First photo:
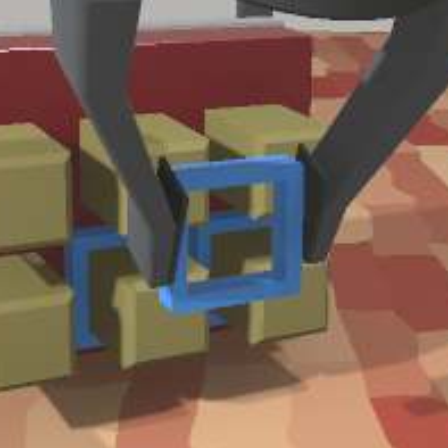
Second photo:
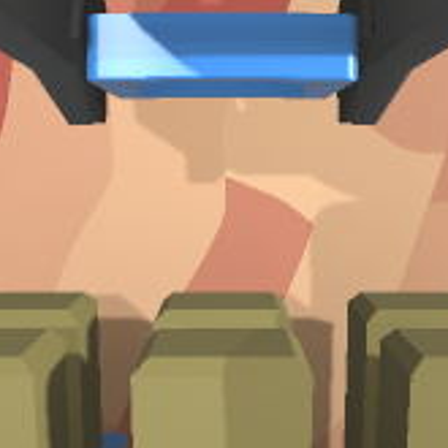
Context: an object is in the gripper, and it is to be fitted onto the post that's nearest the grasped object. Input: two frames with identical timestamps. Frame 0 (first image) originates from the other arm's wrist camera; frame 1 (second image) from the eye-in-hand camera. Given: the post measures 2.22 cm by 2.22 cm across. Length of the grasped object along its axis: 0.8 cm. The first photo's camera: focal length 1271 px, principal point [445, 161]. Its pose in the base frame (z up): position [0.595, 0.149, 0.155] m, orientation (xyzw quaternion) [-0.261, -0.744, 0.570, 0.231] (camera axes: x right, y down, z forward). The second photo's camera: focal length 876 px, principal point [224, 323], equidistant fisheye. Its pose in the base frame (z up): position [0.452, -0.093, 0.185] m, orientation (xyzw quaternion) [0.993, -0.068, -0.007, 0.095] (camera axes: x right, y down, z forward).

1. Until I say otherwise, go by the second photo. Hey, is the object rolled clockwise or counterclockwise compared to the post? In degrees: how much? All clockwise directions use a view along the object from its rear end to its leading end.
0 degrees

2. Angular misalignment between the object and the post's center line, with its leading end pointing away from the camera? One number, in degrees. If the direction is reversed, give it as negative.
0

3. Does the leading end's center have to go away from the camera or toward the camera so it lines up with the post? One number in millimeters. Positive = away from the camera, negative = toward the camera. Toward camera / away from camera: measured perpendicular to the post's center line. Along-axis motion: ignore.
0
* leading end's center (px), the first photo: [224, 227]
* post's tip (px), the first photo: [169, 189]
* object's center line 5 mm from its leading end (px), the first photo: [233, 233]
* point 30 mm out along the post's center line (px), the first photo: [218, 222]
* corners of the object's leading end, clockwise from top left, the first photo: [157, 167], [288, 153], [286, 283], [158, 303]
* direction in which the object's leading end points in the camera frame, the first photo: [-0.54, -0.23, 0.81]
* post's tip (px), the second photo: [222, 341]
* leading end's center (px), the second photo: [222, 89]
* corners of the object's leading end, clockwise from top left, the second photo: [85, 80], [358, 80], [327, 99], [118, 99]
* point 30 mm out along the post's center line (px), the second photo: [222, 114]
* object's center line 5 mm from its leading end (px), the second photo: [222, 51]
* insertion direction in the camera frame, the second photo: [0.00, 0.98, 0.19]
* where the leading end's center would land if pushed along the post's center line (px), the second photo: [222, 341]
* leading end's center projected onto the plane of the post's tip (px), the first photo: [169, 190]

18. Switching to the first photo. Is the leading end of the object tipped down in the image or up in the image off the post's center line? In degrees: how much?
0 degrees
